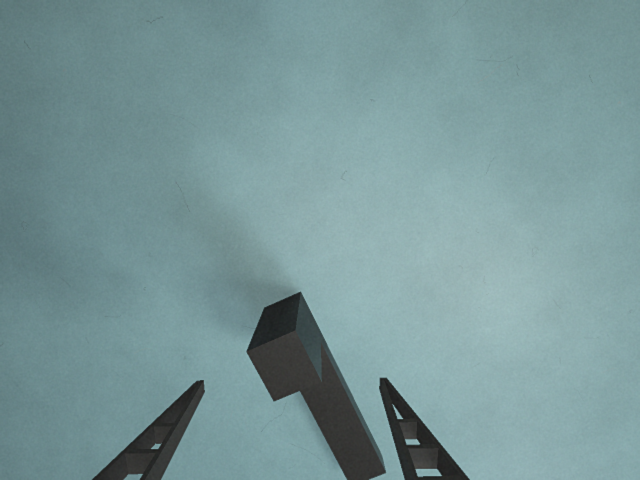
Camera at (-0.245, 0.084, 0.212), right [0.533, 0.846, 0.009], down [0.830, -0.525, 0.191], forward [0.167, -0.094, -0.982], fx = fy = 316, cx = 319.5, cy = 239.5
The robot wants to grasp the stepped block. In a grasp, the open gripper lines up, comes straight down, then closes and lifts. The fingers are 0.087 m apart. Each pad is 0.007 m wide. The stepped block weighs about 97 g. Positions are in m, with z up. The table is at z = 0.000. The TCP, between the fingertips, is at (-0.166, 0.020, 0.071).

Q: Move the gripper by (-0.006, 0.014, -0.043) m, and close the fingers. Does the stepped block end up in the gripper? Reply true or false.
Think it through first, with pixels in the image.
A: Open fingertips: (240, 322) and (380, 320)
Their height above the table: 0.028 m
Way in: clear.
The fingers overlap it by 0.031 m from their tips.
Width at the pads: 0.031 m
Once gripped, the pads press on it about 10° from head-on.
Weight: about 97 g
Center of mass: (313, 376), 0.048 m horizontally from the middle of where it's gripped
The pads can hold that.
Answer: true

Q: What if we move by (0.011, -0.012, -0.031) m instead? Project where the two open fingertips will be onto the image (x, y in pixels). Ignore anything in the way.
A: (216, 375) and (360, 373)

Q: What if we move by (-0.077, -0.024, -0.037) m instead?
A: (113, 264) and (263, 262)

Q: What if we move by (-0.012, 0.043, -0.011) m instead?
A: (266, 313) and (436, 311)

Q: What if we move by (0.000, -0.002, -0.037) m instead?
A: (221, 348) and (364, 346)

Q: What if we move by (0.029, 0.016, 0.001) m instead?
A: (264, 414) and (436, 411)

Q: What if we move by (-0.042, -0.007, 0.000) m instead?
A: (139, 327) and (322, 325)

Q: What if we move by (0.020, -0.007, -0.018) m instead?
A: (227, 398) and (380, 395)

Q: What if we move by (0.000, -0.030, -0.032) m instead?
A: (182, 375) and (326, 373)
